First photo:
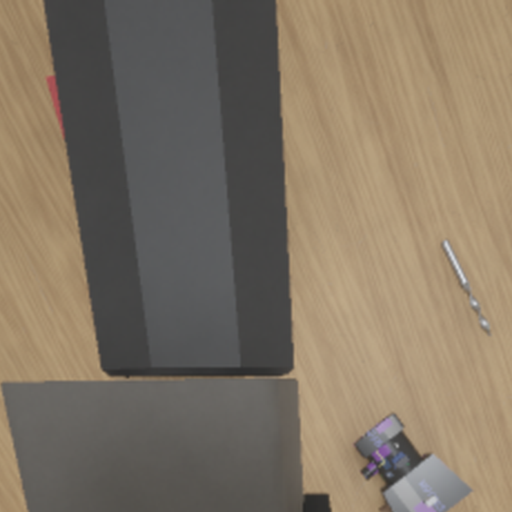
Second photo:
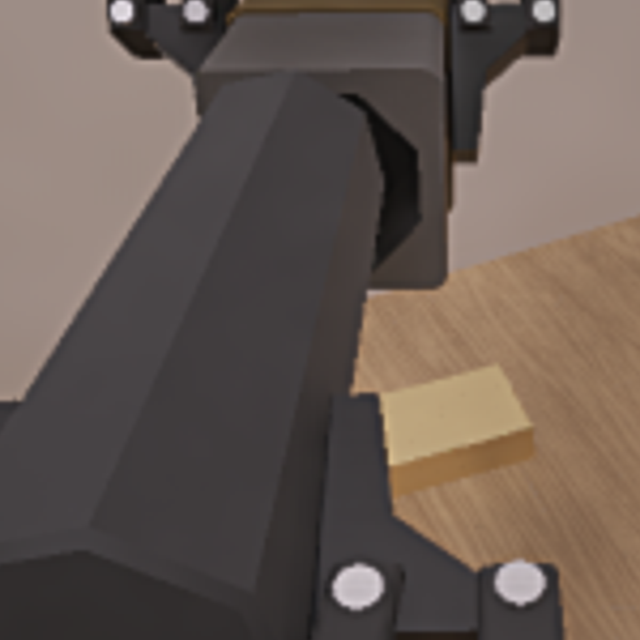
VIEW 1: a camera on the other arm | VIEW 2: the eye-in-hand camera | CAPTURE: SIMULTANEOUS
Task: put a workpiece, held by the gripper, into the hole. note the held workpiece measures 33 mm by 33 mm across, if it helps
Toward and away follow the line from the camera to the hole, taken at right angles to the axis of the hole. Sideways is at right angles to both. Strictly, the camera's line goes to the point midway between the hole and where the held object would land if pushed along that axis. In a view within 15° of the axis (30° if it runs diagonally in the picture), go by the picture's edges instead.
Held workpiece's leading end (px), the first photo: (204, 376)
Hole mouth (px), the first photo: (178, 380)
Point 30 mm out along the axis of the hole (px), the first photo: (158, 208)
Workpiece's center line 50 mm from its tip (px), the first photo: (172, 52)
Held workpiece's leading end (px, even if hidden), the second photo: (290, 163)
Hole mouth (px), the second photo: (329, 187)
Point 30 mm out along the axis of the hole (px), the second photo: (311, 255)
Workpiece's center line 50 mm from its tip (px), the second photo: (245, 285)
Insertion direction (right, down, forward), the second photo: [-0.05, -0.62, 0.79]
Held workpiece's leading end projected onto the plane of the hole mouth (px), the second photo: (291, 162)
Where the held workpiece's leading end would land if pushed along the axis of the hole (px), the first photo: (204, 379)
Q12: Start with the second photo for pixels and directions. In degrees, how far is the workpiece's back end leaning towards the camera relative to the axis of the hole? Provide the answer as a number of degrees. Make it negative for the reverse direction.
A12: 0
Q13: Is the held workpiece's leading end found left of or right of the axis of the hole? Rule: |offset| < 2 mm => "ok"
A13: Left
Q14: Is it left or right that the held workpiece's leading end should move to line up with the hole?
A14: Right
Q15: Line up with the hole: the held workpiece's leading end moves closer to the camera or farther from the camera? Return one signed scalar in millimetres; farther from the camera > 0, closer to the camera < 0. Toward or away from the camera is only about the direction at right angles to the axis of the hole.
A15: 2.1
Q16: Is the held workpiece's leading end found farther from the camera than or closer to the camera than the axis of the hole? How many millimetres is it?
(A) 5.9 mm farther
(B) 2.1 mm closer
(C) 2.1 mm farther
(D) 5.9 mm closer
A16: B
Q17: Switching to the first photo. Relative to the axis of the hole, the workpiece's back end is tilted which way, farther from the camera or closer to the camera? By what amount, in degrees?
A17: 0°
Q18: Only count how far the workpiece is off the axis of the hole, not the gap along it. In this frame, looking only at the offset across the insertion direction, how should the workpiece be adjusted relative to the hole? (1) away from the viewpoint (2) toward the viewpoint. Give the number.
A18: 1
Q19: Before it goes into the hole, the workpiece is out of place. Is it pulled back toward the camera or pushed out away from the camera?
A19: Pulled back
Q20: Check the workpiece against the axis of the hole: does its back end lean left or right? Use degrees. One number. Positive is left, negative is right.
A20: 0
